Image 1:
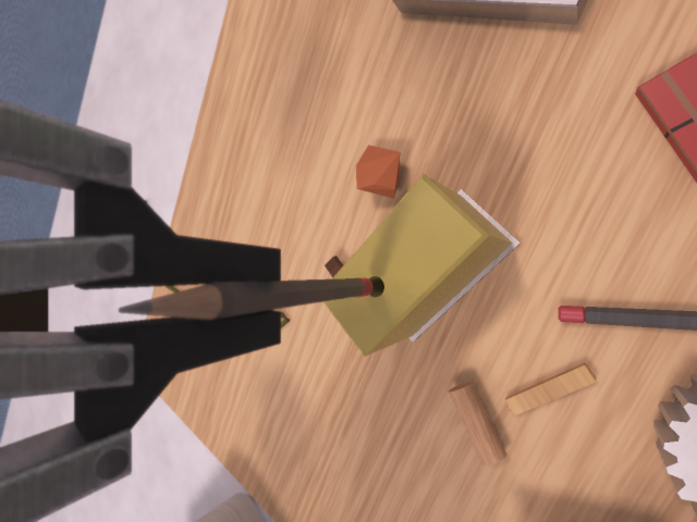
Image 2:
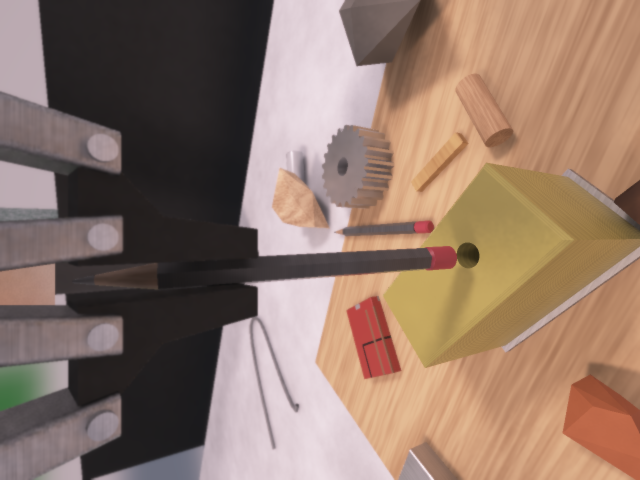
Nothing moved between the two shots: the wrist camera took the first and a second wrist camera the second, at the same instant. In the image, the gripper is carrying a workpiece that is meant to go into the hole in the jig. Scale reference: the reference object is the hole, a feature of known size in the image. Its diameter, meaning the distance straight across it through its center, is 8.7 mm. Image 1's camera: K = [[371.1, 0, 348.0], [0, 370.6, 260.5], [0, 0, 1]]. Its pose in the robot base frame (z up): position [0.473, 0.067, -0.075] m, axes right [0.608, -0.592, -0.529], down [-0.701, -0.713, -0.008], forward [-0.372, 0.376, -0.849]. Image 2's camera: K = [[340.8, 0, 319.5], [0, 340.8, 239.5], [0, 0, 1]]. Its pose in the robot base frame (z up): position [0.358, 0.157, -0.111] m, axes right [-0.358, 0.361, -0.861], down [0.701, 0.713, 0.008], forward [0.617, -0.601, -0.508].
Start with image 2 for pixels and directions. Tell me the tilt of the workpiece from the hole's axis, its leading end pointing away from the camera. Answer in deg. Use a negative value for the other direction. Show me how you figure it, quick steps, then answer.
Leading end at [451, 257]
50 mm back along its center line: [303, 266]
If it were straight, that would be at [316, 264]
The difference has a component of 16.3 px away from the camera
At about 1.85 px/mm, that's 16.3 / 1.85 = 8.8 mm
Its rear end leans asin(8.8 / 50) = 10° that way, so its leading end points towards the camera
So: -10
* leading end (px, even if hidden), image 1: [365, 286]
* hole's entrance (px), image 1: [374, 286]
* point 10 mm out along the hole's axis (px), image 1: [362, 288]
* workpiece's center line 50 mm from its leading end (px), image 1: [303, 292]
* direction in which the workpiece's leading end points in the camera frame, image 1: [0.37, 0.03, 0.93]
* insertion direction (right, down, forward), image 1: [0.53, 0.01, 0.85]
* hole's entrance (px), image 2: [467, 255]
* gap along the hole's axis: 8.3 mm
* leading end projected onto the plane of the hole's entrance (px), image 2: [467, 256]
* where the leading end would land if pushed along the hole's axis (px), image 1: [374, 285]
